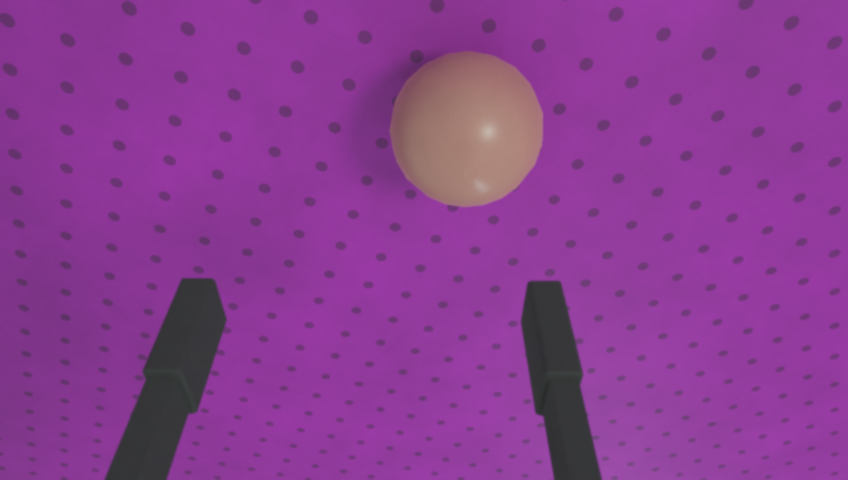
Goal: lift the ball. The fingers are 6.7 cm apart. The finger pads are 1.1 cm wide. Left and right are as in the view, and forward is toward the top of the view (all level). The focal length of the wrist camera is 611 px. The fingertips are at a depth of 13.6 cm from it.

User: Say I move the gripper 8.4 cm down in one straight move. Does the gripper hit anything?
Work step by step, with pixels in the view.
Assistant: Path of the gripper's tip: (373, 300) to (388, 112)
Height above the table: 15.4 cm to 6.9 cm
Nothing is in the way.
Answer: No.
